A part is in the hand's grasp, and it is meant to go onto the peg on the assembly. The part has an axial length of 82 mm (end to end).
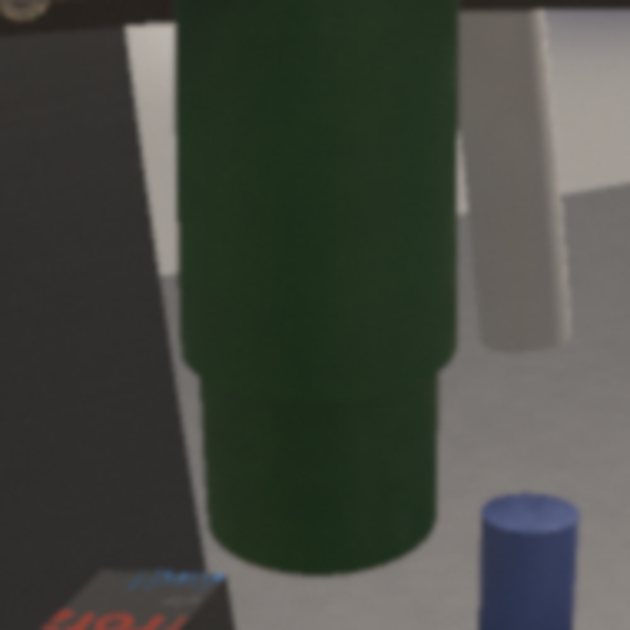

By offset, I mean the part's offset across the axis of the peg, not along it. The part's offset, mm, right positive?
-12.7 mm
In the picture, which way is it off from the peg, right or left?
left
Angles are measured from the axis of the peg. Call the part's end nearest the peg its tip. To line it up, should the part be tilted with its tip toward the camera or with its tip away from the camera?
Tilt it 5.7° with its tip toward the camera.
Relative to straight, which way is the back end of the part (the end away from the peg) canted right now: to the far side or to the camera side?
Camera side
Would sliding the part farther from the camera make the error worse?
No
